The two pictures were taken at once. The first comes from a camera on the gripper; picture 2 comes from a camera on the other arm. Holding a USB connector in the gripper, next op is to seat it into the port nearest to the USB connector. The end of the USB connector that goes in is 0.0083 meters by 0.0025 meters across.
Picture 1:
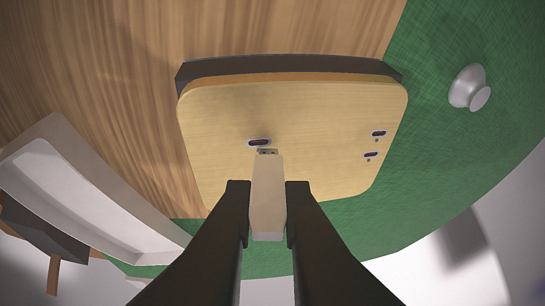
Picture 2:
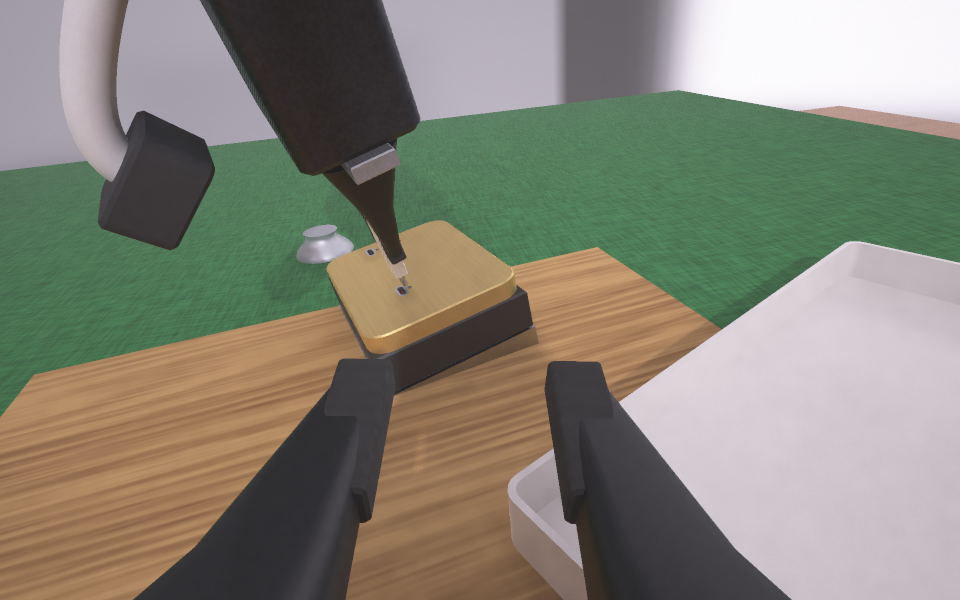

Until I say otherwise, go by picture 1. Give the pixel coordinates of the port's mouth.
(258, 142)

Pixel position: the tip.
(268, 150)

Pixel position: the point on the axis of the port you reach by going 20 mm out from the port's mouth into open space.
(265, 177)

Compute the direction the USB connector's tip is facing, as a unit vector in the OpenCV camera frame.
[-0.01, -0.58, 0.81]

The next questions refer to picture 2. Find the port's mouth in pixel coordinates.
(401, 290)

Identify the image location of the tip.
(403, 281)

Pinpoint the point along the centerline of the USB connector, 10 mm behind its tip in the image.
(396, 266)

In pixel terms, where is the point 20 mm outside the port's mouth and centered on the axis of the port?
(389, 255)

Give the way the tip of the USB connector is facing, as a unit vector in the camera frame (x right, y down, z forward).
[0.23, 0.70, 0.67]

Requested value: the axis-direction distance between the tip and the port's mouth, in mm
2.3 mm

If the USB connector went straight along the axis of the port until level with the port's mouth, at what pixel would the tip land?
(404, 285)

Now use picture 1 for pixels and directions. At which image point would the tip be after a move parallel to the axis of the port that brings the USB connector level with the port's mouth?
(267, 147)

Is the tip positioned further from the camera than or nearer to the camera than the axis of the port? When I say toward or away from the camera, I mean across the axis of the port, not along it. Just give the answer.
further

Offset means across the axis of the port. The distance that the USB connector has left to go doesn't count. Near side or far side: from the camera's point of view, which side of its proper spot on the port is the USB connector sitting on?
Far side

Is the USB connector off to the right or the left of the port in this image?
The right

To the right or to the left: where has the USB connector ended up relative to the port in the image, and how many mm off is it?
To the right, 3.4 mm

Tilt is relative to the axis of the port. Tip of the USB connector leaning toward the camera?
No

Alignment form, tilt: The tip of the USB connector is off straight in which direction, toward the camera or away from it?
The tip is off straight by 8° away from the camera.

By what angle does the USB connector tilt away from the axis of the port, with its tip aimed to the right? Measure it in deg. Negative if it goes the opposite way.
8

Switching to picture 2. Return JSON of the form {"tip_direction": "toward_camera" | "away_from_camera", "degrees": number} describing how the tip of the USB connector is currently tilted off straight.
{"tip_direction": "away_from_camera", "degrees": 10}

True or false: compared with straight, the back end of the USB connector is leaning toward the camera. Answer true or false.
true
